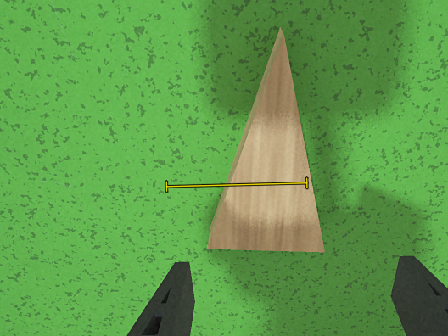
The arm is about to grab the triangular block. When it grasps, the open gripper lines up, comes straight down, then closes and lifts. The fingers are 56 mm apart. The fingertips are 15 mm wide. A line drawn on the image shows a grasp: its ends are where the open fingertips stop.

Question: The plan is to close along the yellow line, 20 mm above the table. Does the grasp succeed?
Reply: No
